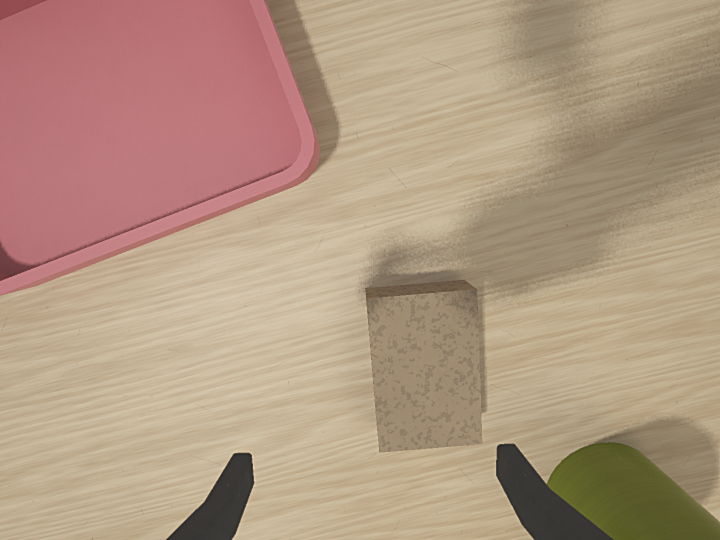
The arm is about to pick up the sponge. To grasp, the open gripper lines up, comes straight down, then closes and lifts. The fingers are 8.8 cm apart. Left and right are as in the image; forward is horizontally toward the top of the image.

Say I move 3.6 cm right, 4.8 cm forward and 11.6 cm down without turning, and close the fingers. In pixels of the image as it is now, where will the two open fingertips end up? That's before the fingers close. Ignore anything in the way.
(353, 278) and (492, 273)

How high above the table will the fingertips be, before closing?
1.5 cm

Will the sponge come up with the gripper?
No
